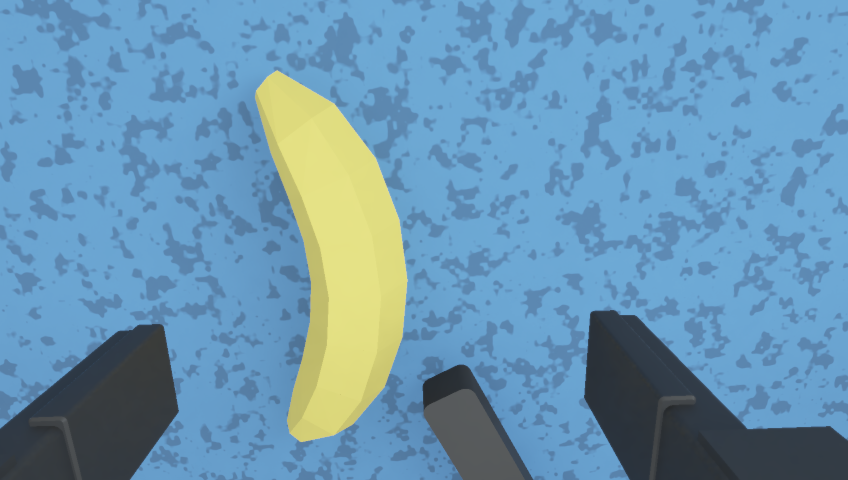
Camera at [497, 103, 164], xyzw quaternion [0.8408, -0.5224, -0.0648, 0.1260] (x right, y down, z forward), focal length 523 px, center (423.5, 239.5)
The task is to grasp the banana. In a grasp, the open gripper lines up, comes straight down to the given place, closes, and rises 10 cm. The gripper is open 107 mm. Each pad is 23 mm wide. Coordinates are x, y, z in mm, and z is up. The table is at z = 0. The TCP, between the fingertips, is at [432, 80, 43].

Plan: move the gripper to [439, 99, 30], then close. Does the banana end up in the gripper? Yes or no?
No

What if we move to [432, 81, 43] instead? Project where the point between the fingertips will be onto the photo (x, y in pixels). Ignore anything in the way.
[379, 362]
